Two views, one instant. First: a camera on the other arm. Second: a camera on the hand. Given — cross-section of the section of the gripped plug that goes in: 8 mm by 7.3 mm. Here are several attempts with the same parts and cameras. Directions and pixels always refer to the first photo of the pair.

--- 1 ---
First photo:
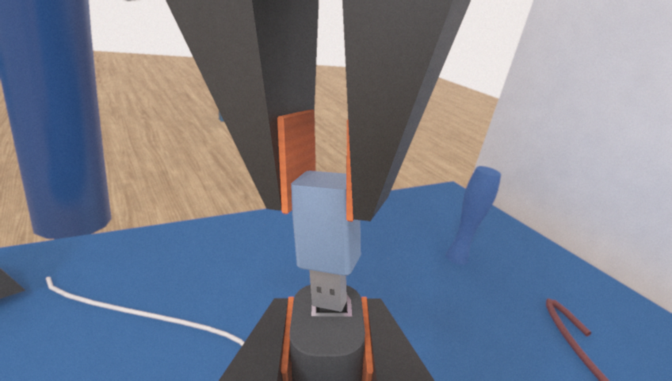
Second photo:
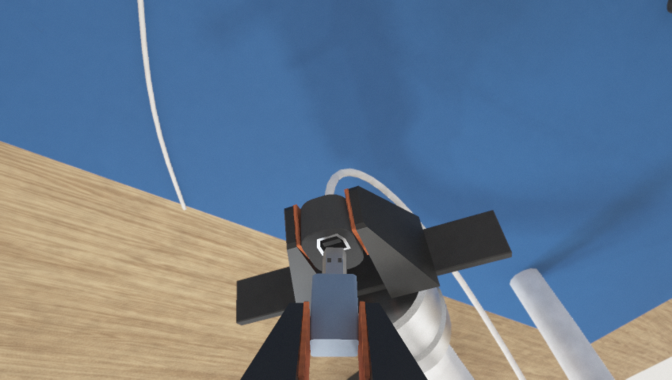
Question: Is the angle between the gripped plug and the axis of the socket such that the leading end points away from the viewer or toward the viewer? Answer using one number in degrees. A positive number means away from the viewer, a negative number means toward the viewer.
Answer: -5
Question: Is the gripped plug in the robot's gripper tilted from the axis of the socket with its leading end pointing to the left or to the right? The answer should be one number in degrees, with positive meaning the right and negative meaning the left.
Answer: 3
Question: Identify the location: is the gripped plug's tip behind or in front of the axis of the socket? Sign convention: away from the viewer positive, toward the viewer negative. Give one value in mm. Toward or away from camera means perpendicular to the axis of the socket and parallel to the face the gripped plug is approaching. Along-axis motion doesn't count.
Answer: -2.1
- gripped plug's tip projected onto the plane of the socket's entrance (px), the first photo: [331, 308]

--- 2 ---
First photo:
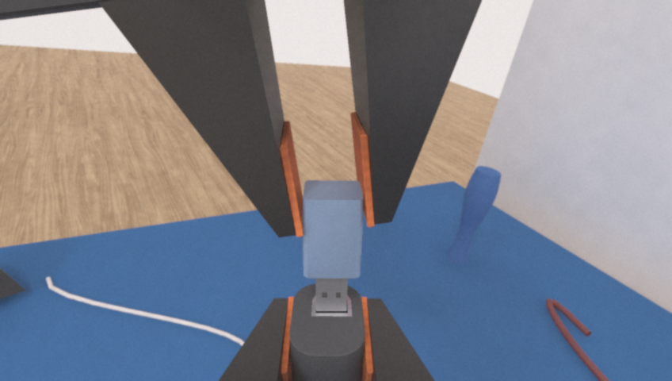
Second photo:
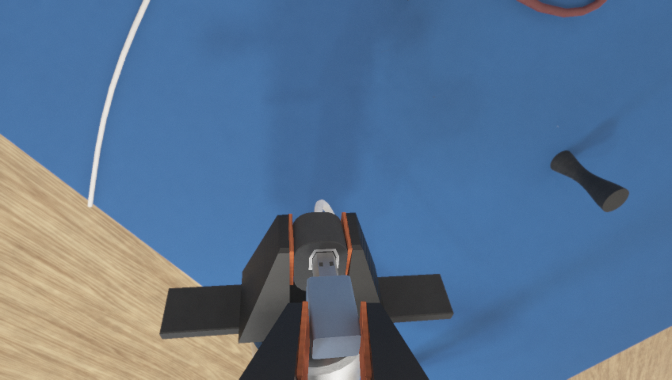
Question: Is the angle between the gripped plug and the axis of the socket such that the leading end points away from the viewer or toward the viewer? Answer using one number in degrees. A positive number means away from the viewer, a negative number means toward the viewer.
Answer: 0
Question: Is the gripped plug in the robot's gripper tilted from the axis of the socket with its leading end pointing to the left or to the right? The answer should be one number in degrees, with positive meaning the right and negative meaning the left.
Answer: 0
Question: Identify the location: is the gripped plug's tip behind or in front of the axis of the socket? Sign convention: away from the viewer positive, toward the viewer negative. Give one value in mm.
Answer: 0.1
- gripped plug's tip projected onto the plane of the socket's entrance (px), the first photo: [331, 302]

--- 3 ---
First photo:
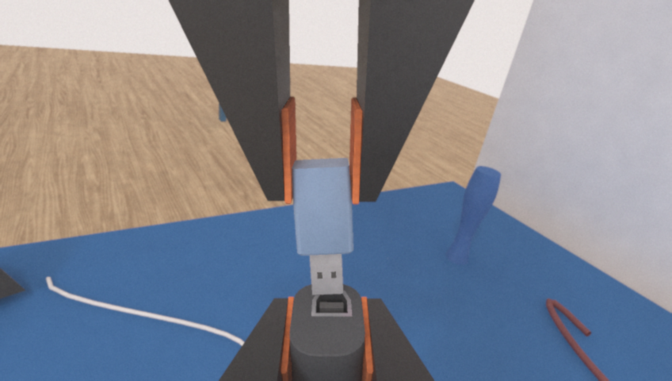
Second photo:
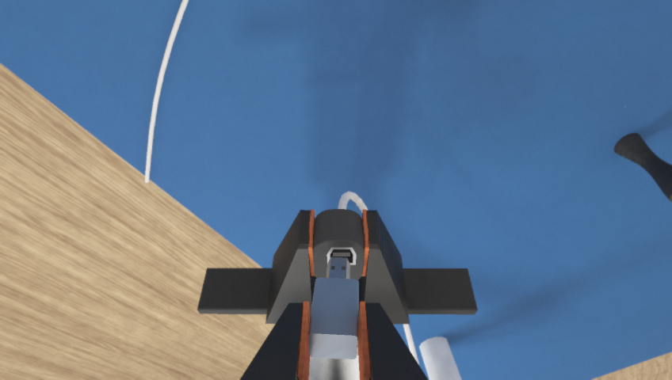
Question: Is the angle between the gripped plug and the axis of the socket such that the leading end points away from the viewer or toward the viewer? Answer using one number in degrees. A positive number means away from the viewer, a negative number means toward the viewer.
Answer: -10
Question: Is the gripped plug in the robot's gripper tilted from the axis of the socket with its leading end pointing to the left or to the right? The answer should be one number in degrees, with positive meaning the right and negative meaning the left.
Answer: 3
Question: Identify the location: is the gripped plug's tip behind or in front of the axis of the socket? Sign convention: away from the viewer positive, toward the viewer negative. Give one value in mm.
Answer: 0.8
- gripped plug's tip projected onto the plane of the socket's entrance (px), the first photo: [327, 300]

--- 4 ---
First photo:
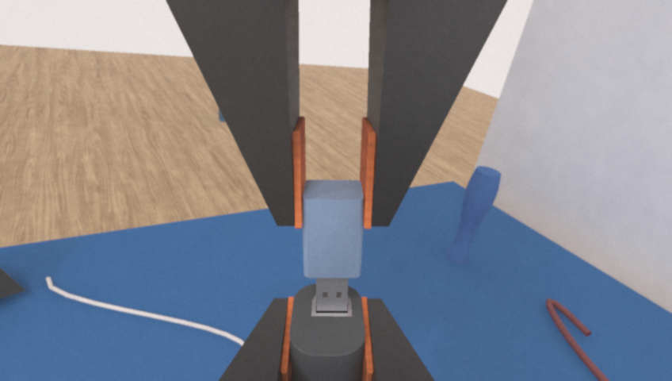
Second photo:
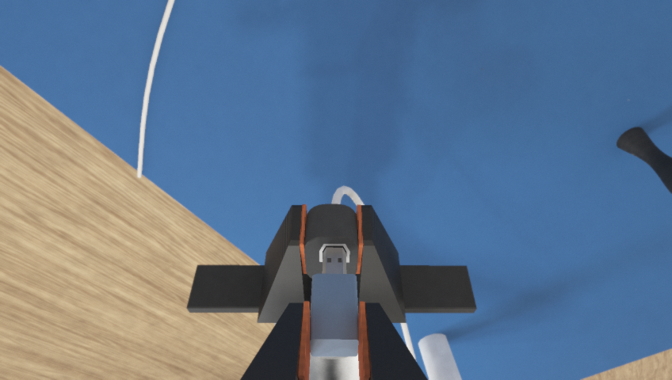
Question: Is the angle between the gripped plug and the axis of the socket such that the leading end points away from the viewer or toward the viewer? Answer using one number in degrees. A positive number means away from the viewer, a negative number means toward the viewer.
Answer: 0
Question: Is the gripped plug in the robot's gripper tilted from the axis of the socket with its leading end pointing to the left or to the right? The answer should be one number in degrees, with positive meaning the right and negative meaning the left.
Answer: 0
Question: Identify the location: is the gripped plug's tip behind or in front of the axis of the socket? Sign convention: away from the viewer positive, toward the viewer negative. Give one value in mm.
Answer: 0.0
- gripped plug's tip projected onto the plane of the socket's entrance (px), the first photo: [331, 302]

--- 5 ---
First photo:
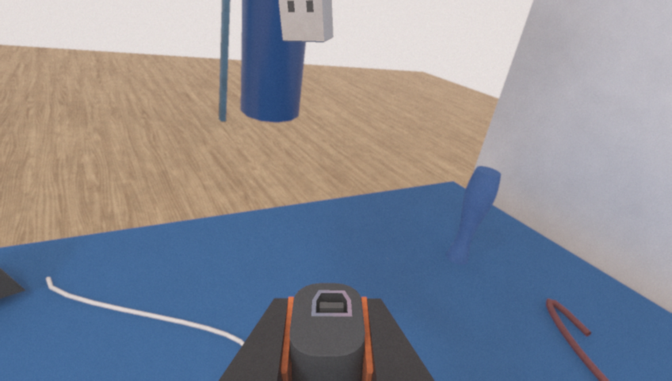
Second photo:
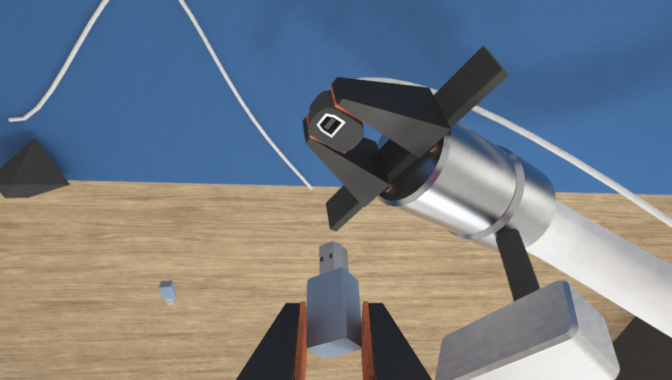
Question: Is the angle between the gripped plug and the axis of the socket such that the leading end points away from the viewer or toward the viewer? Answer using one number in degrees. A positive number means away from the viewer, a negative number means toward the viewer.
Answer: 4
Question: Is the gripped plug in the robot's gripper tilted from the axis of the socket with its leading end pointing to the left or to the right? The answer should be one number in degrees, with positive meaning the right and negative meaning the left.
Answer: 3
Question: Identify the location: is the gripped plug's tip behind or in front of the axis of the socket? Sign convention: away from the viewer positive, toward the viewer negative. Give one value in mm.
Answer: -4.3
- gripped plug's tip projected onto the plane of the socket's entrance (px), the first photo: [315, 314]
